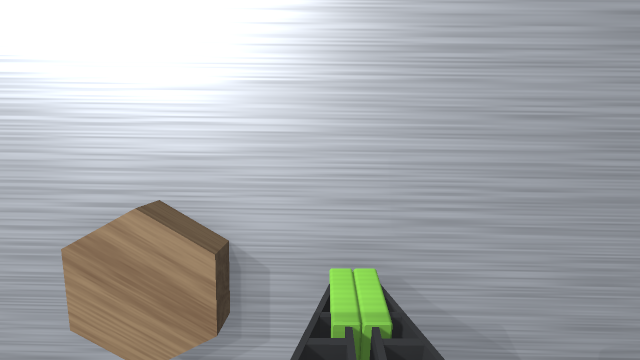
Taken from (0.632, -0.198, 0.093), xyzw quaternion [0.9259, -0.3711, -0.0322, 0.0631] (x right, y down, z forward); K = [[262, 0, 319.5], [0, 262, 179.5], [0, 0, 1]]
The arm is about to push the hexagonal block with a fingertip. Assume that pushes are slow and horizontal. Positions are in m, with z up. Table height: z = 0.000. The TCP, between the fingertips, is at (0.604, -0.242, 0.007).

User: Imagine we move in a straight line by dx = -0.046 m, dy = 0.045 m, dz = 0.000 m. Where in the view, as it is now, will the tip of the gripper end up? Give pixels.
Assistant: (170, 287)

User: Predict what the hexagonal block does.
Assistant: It slides along with almost no turn.

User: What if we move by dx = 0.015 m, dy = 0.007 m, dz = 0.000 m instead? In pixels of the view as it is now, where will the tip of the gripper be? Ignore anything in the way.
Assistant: (370, 246)

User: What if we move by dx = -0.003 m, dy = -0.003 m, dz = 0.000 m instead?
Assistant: (351, 301)

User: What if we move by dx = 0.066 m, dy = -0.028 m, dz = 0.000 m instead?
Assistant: (553, 221)

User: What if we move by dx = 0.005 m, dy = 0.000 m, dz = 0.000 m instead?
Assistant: (362, 281)
